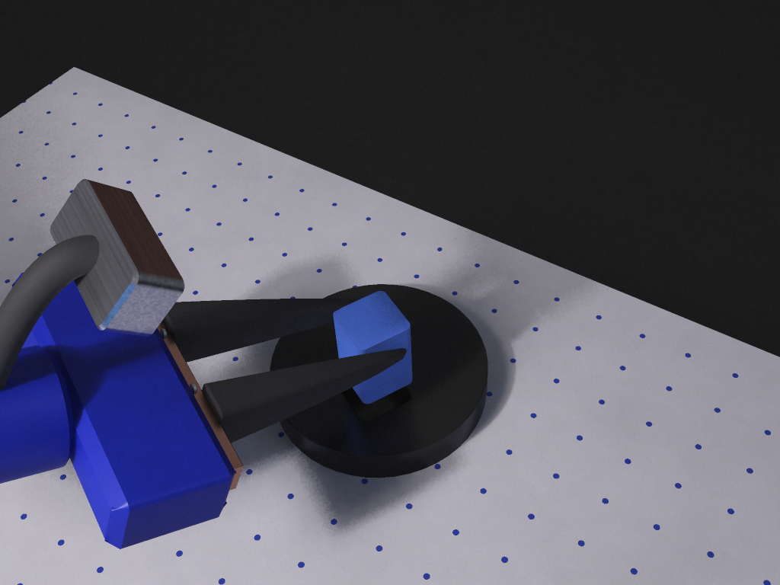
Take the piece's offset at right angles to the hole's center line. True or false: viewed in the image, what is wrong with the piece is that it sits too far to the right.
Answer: True
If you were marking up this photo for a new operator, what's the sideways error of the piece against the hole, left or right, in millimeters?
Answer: Right, 2 mm
